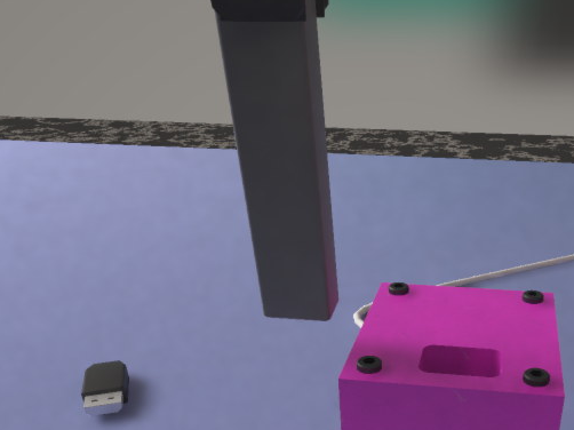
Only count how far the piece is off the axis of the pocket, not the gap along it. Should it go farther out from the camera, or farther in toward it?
Farther in toward the camera, 8.7 mm.
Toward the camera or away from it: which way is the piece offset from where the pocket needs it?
Away
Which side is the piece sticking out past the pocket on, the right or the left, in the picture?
left
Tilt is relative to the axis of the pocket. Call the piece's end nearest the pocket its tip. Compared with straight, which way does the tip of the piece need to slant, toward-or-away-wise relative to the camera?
Toward the camera
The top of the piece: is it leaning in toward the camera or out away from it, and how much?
In toward the camera, 6 degrees
